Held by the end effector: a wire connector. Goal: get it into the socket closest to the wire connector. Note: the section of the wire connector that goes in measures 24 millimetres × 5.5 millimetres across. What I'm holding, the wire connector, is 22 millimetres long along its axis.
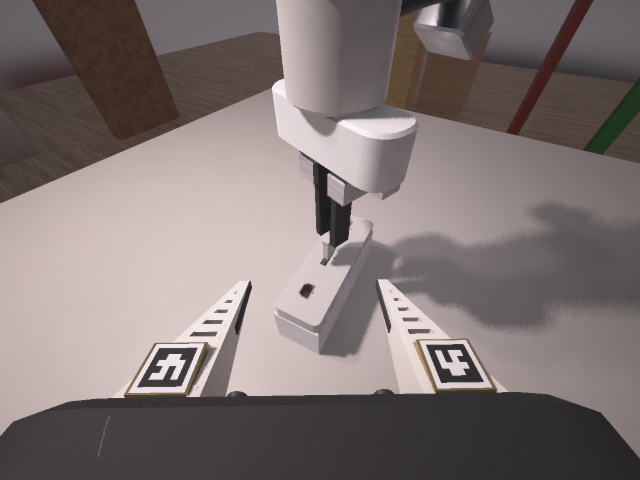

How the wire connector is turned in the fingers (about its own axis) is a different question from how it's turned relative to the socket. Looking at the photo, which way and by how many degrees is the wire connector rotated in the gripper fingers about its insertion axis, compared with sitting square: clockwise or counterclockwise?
counterclockwise, 22°
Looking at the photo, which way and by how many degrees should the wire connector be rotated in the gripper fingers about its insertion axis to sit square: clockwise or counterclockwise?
clockwise, 22°
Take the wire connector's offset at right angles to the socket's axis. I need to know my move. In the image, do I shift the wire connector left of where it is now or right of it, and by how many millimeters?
Left of it, 3 mm
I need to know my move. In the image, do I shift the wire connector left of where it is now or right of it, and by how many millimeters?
Left of it, 3 mm
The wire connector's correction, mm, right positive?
-3 mm
